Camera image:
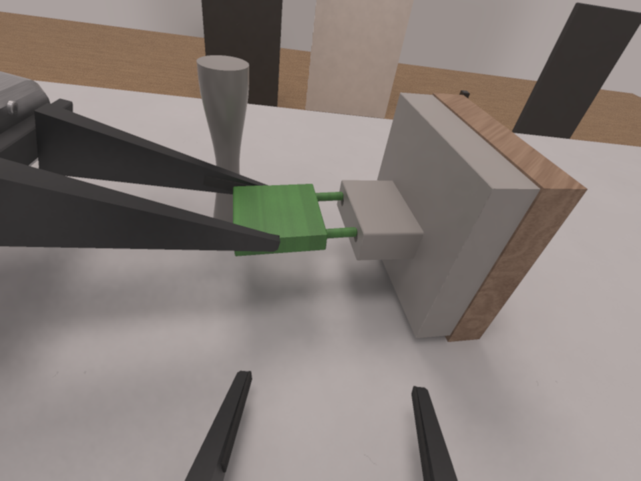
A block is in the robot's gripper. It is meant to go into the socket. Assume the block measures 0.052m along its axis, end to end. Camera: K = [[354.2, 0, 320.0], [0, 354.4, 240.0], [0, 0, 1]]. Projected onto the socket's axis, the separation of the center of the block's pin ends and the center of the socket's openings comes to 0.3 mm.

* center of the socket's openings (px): [348, 217]
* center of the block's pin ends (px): [349, 212]
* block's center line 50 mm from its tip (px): [238, 218]
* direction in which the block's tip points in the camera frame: [0.98, -0.07, 0.17]
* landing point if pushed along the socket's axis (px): [349, 212]
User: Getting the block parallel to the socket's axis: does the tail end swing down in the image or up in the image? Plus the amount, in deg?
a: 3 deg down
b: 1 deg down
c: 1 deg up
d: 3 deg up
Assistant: d
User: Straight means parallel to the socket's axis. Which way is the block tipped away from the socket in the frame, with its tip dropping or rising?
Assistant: rising
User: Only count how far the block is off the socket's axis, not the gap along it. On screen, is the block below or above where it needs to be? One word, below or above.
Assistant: above
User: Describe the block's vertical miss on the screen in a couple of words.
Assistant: Too far up
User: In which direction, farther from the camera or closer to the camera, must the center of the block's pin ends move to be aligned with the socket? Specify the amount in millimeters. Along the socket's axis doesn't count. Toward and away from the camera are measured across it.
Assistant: farther, 1.9 mm
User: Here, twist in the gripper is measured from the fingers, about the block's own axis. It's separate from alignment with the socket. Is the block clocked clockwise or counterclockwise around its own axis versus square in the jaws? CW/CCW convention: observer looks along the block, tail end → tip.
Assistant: clockwise
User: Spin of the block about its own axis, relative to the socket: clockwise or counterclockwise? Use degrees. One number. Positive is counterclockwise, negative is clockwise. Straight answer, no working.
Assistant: -1
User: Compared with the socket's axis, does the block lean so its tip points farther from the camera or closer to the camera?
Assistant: closer
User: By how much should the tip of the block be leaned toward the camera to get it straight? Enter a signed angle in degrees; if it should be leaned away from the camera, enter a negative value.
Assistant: -2°
